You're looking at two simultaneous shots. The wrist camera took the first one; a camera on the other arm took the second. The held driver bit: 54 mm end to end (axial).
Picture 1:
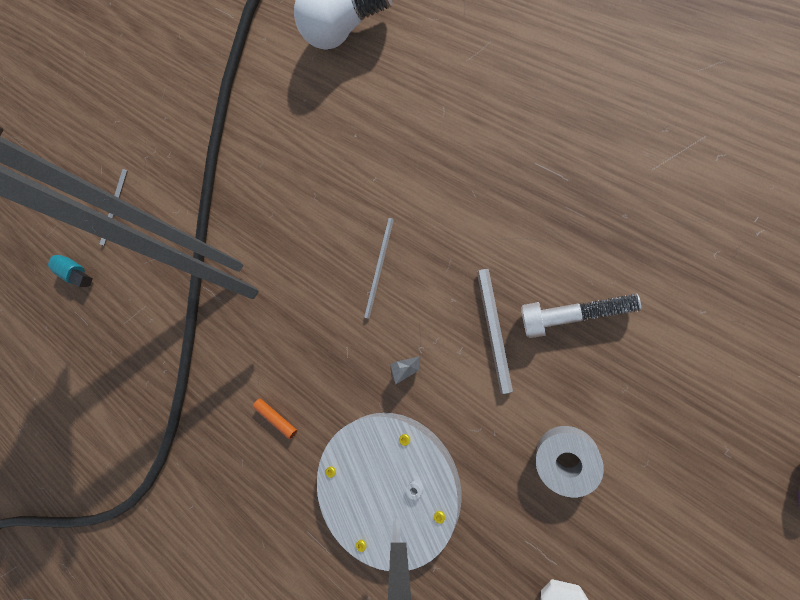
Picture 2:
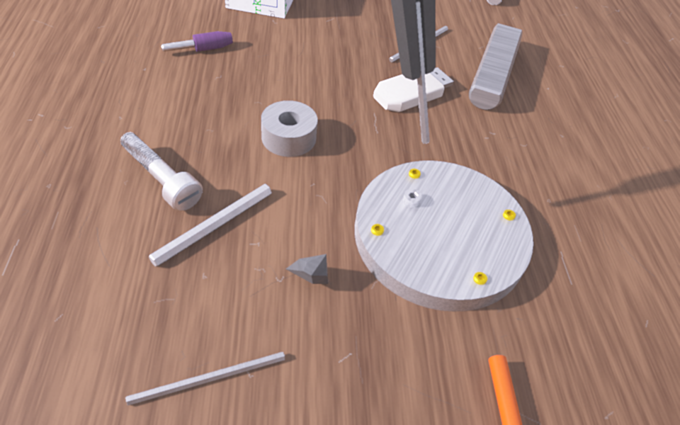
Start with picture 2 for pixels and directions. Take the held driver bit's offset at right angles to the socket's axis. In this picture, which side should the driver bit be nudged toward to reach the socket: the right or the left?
It should be nudged toward the right.

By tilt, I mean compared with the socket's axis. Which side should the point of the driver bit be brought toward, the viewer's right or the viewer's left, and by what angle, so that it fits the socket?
The viewer's left, 17°

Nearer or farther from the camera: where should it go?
nearer

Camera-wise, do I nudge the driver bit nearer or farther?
nearer

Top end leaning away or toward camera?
away
